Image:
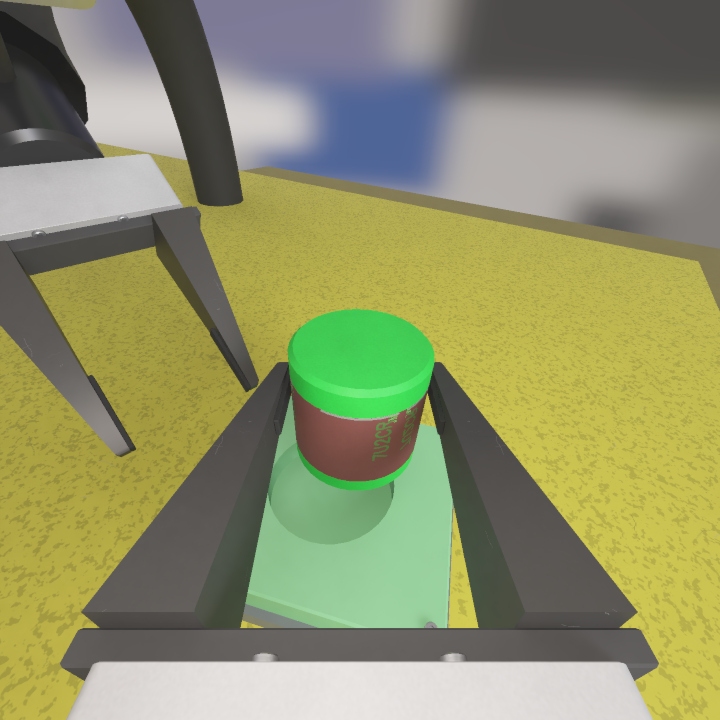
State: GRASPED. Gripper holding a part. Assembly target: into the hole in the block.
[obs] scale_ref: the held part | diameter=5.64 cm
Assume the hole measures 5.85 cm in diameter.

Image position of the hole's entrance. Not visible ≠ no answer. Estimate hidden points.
(331, 480)

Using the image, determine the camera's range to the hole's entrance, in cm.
17.1 cm

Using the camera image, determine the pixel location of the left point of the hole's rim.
(269, 479)

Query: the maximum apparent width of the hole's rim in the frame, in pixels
126 px

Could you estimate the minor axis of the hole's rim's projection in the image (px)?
111 px

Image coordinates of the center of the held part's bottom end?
(355, 440)

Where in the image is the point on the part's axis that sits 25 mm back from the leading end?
(357, 404)

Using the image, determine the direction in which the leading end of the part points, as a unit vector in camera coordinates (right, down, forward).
[-0.05, 0.78, 0.63]

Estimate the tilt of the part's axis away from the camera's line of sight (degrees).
39°

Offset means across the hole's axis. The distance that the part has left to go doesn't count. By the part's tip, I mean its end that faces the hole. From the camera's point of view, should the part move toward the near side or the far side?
Toward the near side.

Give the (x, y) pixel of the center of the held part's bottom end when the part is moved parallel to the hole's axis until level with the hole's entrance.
(354, 452)

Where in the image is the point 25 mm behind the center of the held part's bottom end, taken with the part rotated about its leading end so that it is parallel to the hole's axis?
(357, 404)

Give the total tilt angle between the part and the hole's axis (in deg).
0°
